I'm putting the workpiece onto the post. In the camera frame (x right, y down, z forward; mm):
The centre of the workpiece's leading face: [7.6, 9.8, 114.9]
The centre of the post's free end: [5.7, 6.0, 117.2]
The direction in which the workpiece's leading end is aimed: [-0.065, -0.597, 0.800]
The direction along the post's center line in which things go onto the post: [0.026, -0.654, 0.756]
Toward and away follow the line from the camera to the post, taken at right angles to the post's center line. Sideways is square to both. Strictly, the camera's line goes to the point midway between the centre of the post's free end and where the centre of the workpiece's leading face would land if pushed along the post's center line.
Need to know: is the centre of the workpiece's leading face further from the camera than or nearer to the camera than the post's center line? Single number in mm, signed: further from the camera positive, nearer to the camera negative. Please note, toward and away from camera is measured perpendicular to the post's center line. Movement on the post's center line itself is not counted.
1.4
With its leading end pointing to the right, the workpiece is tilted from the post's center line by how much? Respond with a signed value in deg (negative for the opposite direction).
-5
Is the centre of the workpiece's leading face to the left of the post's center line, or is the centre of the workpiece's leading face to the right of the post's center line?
right
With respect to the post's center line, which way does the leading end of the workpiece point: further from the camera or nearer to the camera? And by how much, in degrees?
further, 4°
